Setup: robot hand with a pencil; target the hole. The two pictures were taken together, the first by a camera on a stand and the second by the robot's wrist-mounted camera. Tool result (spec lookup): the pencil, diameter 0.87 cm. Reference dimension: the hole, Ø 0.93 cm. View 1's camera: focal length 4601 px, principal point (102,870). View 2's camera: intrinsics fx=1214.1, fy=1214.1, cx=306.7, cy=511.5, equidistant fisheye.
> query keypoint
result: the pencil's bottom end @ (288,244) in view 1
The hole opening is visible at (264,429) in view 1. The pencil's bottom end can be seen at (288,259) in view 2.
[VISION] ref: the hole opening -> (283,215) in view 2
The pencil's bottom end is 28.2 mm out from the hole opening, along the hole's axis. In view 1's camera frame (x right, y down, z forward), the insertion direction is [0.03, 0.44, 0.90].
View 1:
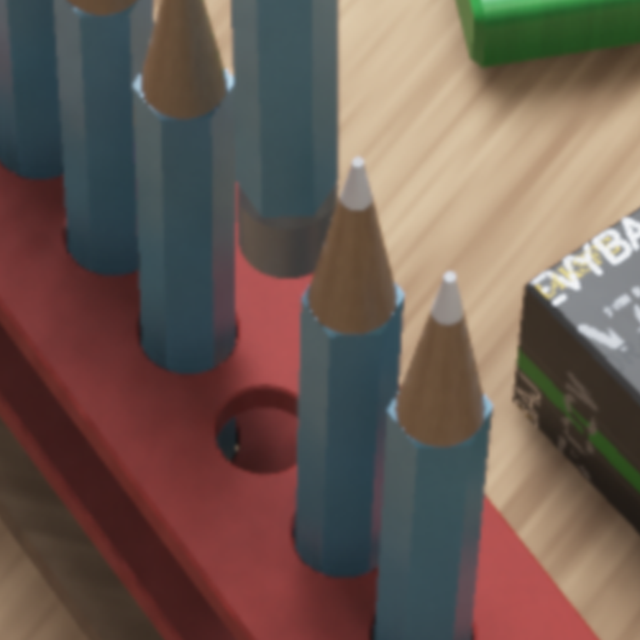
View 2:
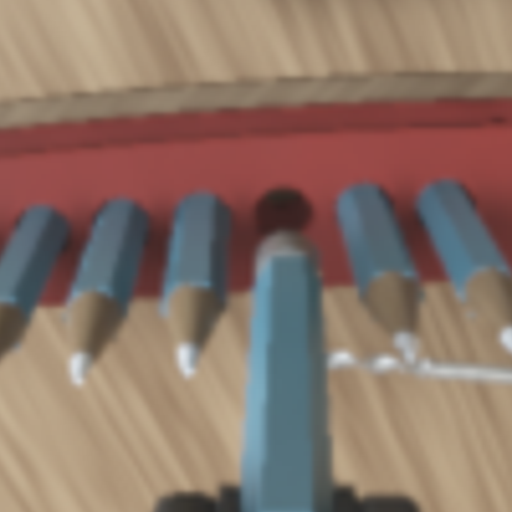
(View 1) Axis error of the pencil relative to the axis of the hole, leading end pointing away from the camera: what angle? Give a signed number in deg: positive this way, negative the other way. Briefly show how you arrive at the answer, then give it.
Leading end at (288,244)
30 mm back along its center line: (284,26)
If it were straight, that would be at (292,36)
The difference has a component of 9.9 px farther from the camera
At about 10.14 px/mm, that's 9.9 / 10.14 = 1.0 mm
Its tail end leans asin(1.0 / 30) = 2° that way, so its leading end points closer to the camera
Answer: -2
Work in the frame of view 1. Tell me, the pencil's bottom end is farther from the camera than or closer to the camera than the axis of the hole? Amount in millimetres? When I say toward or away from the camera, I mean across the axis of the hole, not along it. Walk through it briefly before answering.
View 1: leading end at (288,244), hole at (264,429)
View 2: leading end at (288,259), hole at (283,215)
Let g be the gap along the axis, d the offset away from view 1's camera, and s the offset to the right in view 1
s ≈ 1.9 mm
In view 1 it looks 15.9 mm out along the axis: 0.52 g + 0.85 d = 15.9
In view 2 it looks 6.2 mm out along the axis: 0.3 g - 0.57 d - 0.76 s = 6.2
Solving: g = 28.2 mm, d = 1.4 mm
Answer: farther, 1.4 mm
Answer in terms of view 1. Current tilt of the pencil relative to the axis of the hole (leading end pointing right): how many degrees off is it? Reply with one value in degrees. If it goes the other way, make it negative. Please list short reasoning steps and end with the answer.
Leading end at (288,244)
30 mm back along its center line: (284,26)
If it were straight, that would be at (292,36)
The difference has a component of 7.4 px left
At about 12.4 px/mm, that's 7.4 / 12.4 = 0.6 mm
Its tail end leans asin(0.6 / 30) = 1° that way, so its leading end points right
Answer: 1
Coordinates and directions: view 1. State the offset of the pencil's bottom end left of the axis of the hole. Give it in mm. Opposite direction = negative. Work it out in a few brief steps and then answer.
Leading end at (288,244), hole at (264,429)
Gap along the axis ≈ 28.2 mm
Pushed straight in, it lands at (285,416)
Its miss has a component of 20.5 px right
Scale that way ≈ 10.88 px/mm
Offset = 20.5 / 10.88 = 1.9 mm
Answer: -1.9
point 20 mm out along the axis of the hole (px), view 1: (266,310)
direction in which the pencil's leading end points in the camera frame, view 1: [0.05, 0.47, 0.88]
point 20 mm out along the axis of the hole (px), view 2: (288,256)
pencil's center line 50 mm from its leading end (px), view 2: (287,425)
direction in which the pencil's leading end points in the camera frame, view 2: [-0.01, -0.52, 0.85]
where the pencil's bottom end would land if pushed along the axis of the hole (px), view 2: (282,201)
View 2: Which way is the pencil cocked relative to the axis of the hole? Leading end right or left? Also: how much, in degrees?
right, 2°
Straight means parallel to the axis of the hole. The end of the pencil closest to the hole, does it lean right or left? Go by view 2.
It leans right.
